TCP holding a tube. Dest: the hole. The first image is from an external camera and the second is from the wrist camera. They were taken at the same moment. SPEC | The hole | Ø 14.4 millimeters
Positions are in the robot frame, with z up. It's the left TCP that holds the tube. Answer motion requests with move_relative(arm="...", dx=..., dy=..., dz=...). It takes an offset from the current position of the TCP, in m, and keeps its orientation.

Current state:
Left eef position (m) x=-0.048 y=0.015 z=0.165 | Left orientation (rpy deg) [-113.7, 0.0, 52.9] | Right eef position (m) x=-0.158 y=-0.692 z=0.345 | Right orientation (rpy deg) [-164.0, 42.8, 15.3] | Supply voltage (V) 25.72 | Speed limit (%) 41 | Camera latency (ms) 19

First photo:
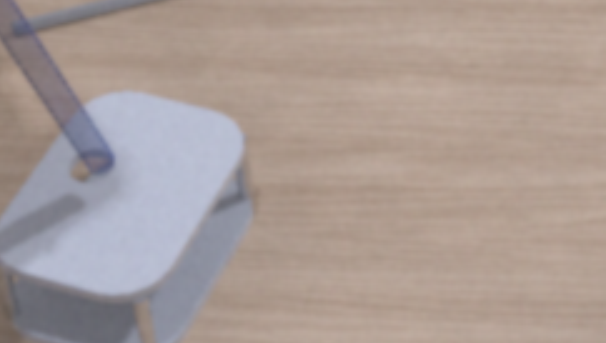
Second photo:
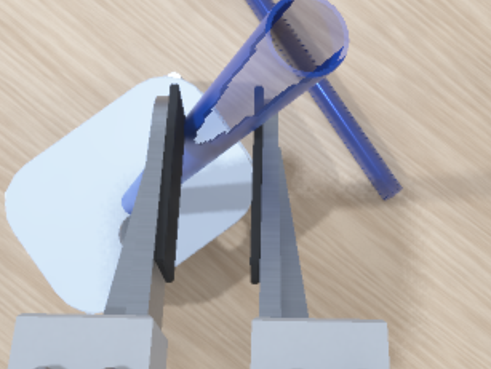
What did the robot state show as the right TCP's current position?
x=-0.158 y=-0.692 z=0.345
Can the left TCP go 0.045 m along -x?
move_relative(arm="left", dx=-0.045, dy=0.000, dz=0.000)
